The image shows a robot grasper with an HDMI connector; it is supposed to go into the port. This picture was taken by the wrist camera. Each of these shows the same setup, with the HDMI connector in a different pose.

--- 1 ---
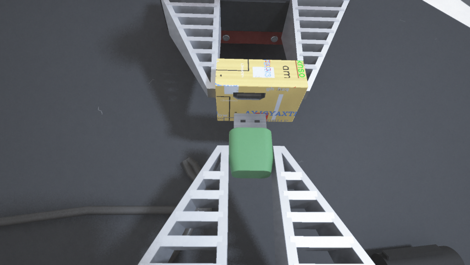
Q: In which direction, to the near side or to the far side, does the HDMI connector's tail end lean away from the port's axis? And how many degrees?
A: near side, 1 deg
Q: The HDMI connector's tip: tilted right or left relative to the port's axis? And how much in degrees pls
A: 0 deg
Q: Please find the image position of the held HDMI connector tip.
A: (249, 116)
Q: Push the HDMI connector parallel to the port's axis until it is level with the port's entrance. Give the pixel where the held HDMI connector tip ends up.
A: (248, 100)

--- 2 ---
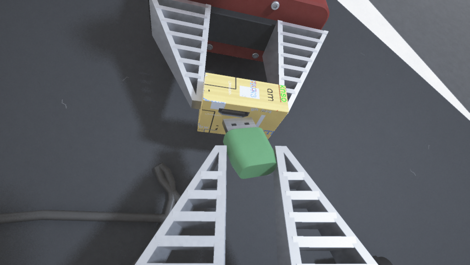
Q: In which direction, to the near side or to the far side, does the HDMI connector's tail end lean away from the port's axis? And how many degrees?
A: near side, 11 deg
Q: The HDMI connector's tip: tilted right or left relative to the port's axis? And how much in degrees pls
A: left, 18 deg
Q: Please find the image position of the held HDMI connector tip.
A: (236, 121)
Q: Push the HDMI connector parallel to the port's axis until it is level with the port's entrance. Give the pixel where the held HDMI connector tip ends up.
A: (236, 111)

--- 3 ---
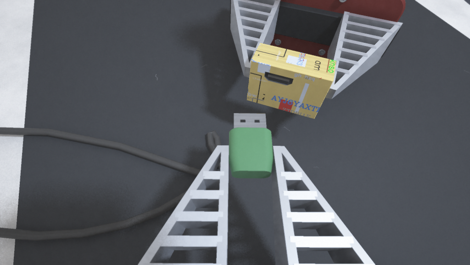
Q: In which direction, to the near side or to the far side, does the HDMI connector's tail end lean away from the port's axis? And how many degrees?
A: far side, 4 deg
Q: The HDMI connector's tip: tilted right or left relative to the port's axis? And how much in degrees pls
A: left, 20 deg
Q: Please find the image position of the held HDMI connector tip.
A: (249, 115)
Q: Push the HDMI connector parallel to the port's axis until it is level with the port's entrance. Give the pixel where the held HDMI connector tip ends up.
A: (265, 76)

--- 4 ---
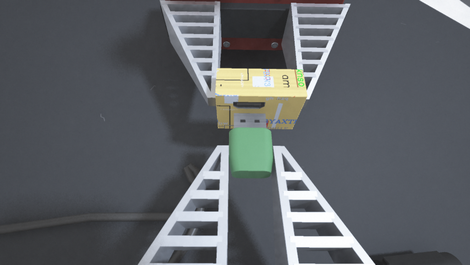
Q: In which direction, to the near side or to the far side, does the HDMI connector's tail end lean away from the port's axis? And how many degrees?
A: 0 deg
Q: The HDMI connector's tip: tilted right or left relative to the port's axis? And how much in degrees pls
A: 0 deg
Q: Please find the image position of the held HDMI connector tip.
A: (249, 115)
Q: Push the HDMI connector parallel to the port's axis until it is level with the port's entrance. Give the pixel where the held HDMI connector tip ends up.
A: (248, 105)

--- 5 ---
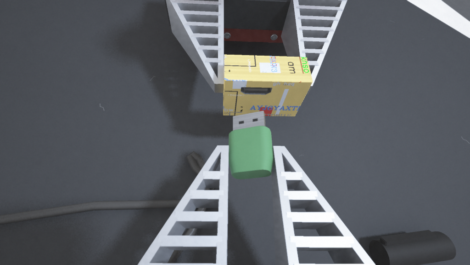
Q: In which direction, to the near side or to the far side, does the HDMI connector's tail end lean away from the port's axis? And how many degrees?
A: 0 deg
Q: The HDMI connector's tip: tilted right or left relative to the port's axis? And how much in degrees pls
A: right, 2 deg
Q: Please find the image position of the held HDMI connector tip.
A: (249, 115)
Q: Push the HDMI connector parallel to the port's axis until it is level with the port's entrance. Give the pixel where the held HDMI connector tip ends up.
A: (247, 92)

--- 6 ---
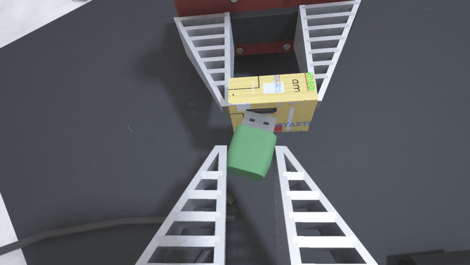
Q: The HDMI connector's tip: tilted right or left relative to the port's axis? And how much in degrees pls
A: right, 16 deg
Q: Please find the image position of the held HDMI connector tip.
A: (260, 116)
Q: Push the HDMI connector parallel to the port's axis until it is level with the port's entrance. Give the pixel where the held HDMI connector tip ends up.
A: (260, 105)

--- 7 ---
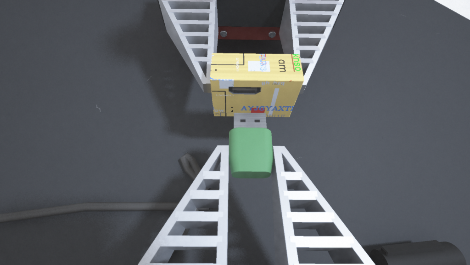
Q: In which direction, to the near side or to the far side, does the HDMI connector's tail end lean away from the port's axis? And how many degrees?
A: far side, 2 deg
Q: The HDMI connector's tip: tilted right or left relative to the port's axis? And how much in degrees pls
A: 0 deg
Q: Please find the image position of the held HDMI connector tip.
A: (249, 115)
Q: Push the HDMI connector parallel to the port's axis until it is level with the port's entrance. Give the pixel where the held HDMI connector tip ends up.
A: (248, 96)

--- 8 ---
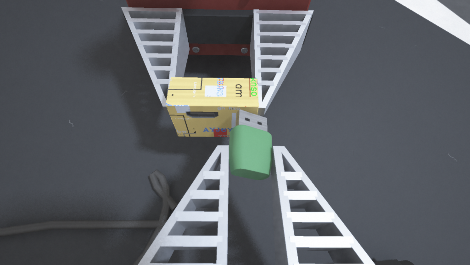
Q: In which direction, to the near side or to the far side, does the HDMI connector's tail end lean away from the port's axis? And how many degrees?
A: 0 deg
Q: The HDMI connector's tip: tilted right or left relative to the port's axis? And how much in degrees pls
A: right, 2 deg
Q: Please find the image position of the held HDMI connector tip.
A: (251, 115)
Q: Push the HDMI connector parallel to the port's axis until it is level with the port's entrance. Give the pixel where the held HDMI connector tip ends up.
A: (251, 113)
